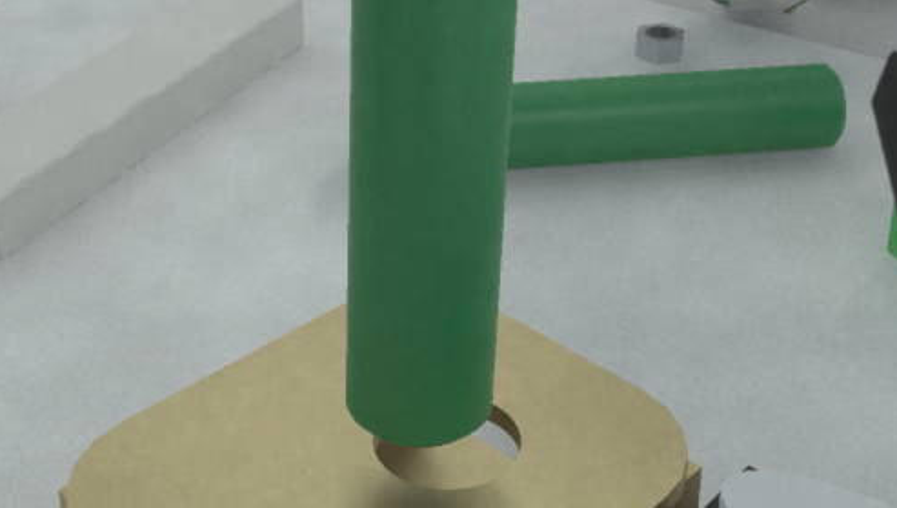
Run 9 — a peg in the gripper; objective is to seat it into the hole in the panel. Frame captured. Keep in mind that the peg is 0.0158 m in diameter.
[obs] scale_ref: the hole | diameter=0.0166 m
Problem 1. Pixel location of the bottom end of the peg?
[418, 408]

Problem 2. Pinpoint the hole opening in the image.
[447, 439]

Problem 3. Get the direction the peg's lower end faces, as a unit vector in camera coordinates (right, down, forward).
[-0.03, 0.91, 0.41]

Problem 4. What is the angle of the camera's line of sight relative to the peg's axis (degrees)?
53 degrees

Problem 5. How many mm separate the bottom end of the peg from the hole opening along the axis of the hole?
7.0 mm

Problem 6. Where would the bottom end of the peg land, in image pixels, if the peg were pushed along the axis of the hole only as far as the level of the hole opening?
[419, 460]

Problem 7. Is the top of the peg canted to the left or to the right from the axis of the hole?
Right

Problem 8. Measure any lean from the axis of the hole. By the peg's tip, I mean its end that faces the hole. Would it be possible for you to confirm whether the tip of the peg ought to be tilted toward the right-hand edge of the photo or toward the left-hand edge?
It ought to be tilted toward the right-hand edge.

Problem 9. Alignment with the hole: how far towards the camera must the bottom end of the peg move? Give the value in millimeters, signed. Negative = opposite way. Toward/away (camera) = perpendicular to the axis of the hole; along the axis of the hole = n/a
-3.6

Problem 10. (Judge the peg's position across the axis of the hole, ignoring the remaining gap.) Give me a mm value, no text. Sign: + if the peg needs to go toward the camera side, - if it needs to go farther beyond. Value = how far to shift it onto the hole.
-3.6

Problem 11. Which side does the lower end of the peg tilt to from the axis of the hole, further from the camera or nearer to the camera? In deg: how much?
Nearer, 1 degree
